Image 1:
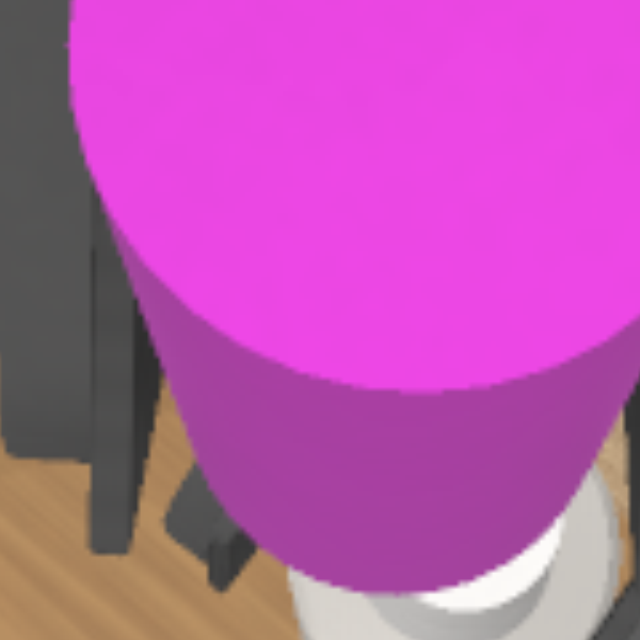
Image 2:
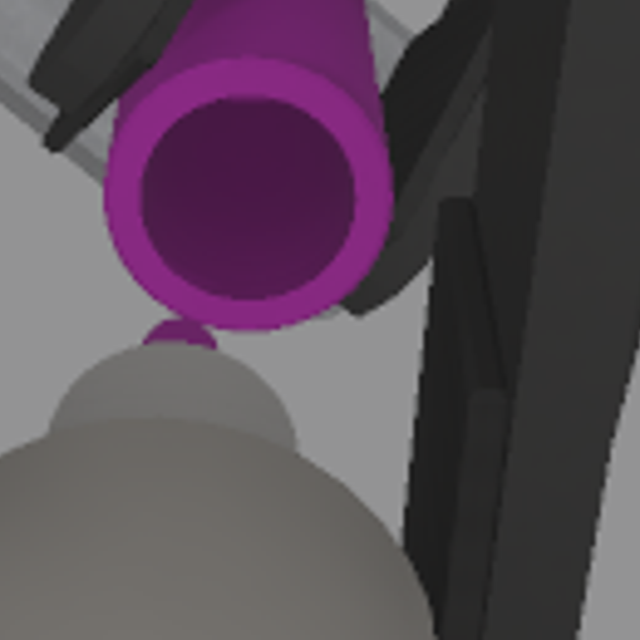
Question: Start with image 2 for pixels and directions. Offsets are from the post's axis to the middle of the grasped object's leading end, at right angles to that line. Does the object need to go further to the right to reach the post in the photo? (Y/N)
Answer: N
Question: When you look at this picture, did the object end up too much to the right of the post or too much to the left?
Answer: right
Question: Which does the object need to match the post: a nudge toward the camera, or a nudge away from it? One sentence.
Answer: It needs a nudge toward the camera.
